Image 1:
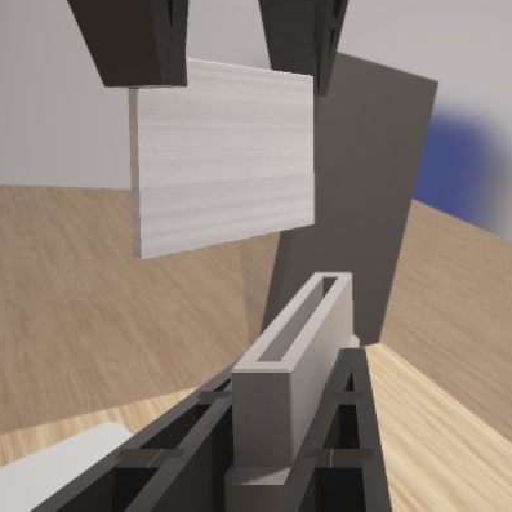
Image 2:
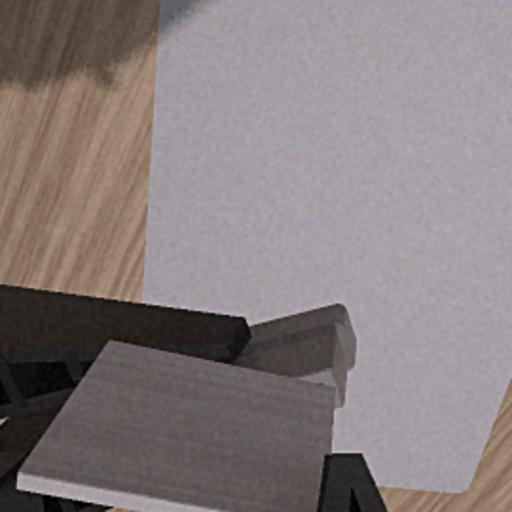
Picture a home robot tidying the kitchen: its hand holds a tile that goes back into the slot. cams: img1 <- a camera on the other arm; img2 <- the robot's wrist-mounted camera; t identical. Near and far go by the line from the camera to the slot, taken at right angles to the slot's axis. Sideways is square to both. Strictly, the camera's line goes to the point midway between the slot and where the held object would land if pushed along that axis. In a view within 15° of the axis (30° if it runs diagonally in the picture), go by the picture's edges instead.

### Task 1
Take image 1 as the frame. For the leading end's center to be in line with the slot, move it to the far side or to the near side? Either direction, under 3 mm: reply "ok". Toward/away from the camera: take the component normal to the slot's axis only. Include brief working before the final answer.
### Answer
Image 1: leading end at x=238, y=238, slot at x=305, y=309
Image 2: leading end at x=223, y=369, slot at x=225, y=416
Let g be the gap along the axis, d the offset away from image 1's camera, and s the offset to the right in image 1
s ≈ -12.3 mm
In image 1 it looks 15.6 mm out along the axis: 0.94 g + 0.35 d + 0.02 s = 15.6
In image 2 it looks -7.2 mm out along the axis: 0.57 g - 0.68 d + 0.45 s = -7.2
Solving: g = 12.2 mm, d = 12.6 mm
Answer: Near side

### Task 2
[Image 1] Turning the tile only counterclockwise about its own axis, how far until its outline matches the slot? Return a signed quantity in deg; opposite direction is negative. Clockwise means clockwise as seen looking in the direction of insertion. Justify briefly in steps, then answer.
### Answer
Across its leading end, its midline runs from x=137, y=259 to x=309, y=223
Matched to the slot, that would run from x=187, y=264 to x=272, y=221
So it's rolled about 30° clockwise
Answer: +30

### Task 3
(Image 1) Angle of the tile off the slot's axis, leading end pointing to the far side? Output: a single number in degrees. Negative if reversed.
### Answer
-1

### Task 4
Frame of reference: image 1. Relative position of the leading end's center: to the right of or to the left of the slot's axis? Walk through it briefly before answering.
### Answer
Leading end at x=238, y=238, slot at x=305, y=309
Gap along the axis ≈ 12.2 mm
Pushed straight in, it lands at x=240, y=295
Its miss has a component of 64.7 px left
Scale that way ≈ 5.26 px/mm
Offset = 64.7 / 5.26 = 12.3 mm
Answer: Left

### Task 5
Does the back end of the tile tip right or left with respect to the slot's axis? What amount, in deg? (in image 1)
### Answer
Right, 1 deg

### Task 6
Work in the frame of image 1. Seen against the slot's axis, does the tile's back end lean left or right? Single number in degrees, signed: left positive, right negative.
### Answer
-1

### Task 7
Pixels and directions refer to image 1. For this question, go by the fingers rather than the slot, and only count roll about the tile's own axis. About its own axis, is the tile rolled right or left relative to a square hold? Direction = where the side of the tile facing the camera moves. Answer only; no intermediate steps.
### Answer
Left
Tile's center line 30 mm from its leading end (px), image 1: x=236, y=93
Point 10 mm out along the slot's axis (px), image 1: x=304, y=259
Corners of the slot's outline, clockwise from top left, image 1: x=322, y=275, x=338, y=275, x=278, y=360, x=255, y=360
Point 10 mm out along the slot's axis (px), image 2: x=214, y=446
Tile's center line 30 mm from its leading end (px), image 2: x=183, y=481
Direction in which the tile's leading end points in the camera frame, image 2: [-0.05, -0.28, 0.96]
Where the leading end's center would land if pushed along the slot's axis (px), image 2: x=236, y=337
